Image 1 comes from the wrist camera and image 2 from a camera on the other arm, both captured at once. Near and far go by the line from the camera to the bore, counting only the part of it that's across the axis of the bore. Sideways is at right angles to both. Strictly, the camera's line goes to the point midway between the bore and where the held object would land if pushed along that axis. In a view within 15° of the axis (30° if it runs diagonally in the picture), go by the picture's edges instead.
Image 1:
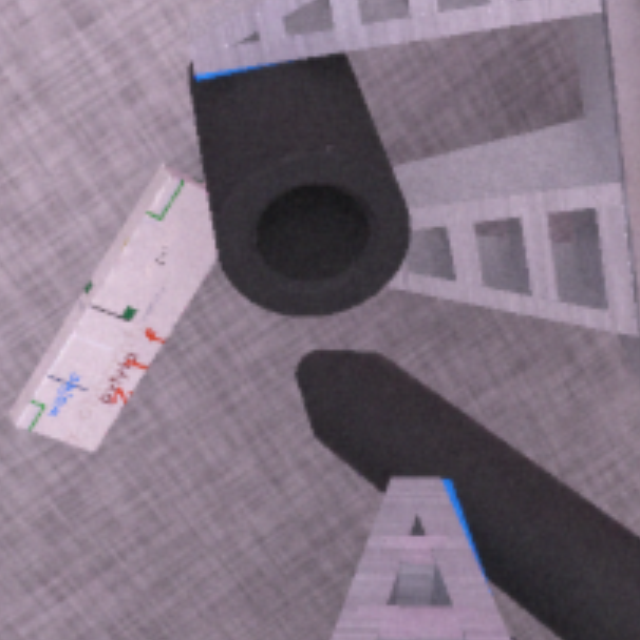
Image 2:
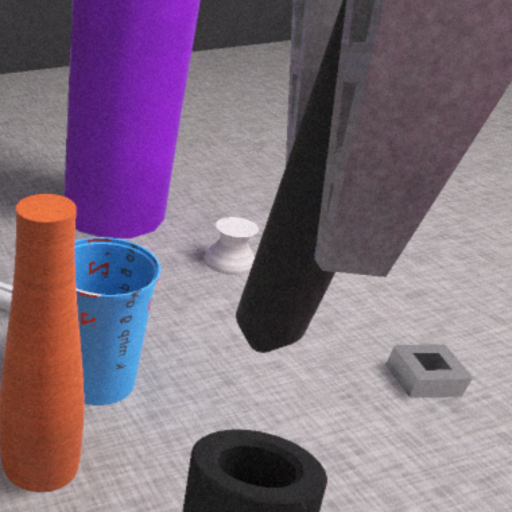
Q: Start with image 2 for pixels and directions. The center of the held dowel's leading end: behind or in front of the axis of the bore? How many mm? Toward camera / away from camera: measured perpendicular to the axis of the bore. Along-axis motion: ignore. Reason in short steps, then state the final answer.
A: Image 2: tip at [261, 342], bore at [257, 461]
Image 1: tip at [311, 367], bore at [313, 238]
Let g be the gap along the axis, d the offset away from image 2's camera, and s the offset to the right in image 2
s ≈ -2.8 mm
In image 2 it looks 18.4 mm out along the axis: 0.85 g + 0.53 d + 0.01 s = 18.4
In image 1 it looks -3.6 mm across the axis (right is positive): -0.89 d + 0.46 s = -3.6
Solving: g = 20.1 mm, d = 2.6 mm
So: behind, 2.6 mm
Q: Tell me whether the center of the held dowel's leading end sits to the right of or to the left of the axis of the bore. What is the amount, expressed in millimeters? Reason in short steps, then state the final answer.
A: Tip at [261, 342], bore at [257, 461]
Gap along the axis ≈ 20.1 mm
Pushed straight in, it lands at [241, 449]
Its miss has a component of 18.2 px to the left
Scale that way ≈ 6.41 px/mm
Offset = 18.2 / 6.41 = 2.8 mm
So: left, 2.8 mm
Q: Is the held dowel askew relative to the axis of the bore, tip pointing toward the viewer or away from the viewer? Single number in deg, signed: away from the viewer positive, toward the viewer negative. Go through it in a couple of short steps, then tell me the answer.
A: If it were straight, the held dowel would be seen about 68° from end-on
It's seen about 38° from end-on
Its rear end leans 68 - 38 = 30° toward the viewer, so its tip points away from the viewer
So: +30
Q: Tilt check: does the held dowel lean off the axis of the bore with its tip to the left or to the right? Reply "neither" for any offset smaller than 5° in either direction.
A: left
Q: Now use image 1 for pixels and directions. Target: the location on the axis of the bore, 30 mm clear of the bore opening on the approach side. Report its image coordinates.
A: [362, 412]
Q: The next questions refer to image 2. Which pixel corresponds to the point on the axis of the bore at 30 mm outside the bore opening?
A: [291, 290]
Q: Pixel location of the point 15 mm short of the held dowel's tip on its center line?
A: [287, 280]
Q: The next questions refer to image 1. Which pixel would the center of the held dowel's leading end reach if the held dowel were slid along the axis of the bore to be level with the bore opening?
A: [284, 256]
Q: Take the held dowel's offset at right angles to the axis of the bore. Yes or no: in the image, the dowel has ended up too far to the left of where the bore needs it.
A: Yes
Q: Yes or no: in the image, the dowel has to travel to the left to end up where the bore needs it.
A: No
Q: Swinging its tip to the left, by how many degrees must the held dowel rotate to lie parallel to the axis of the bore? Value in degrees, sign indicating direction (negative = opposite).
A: -30
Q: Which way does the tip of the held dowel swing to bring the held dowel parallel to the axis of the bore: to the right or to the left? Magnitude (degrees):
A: right, 30°
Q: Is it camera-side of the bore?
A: No.
